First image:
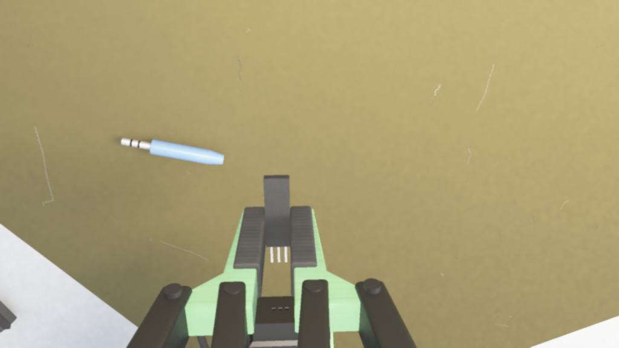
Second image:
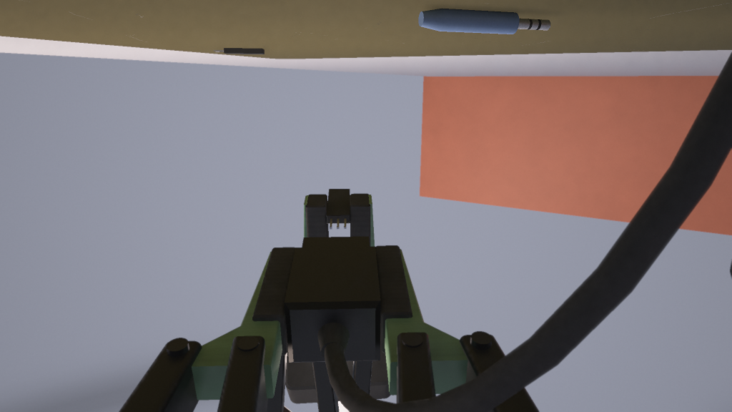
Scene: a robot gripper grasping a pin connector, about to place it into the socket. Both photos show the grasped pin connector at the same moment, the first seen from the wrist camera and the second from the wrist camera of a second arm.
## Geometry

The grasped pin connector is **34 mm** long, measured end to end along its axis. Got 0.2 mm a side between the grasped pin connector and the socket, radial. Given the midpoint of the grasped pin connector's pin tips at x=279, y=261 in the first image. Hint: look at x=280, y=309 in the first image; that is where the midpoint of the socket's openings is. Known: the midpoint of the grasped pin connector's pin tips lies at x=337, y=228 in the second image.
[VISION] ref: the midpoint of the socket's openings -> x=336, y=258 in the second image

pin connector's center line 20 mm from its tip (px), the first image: x=277, y=213
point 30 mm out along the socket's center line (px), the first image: x=278, y=242
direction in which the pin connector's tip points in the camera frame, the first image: [0.00, 0.92, 0.40]
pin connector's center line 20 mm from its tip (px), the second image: x=338, y=205
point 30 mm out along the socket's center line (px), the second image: x=338, y=218
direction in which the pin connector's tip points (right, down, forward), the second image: [0.03, 0.40, -0.92]
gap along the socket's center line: 21.7 mm
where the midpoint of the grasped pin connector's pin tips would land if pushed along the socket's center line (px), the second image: x=336, y=257
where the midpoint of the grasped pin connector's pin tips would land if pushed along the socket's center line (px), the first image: x=280, y=308

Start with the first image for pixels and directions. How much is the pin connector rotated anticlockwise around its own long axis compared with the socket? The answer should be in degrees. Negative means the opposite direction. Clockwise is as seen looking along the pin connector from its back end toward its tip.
0

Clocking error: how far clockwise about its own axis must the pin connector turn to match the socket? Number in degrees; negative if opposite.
0

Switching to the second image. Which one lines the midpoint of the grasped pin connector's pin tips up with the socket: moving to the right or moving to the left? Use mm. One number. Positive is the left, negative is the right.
-0.1

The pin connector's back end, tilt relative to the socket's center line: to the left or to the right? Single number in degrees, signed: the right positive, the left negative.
0
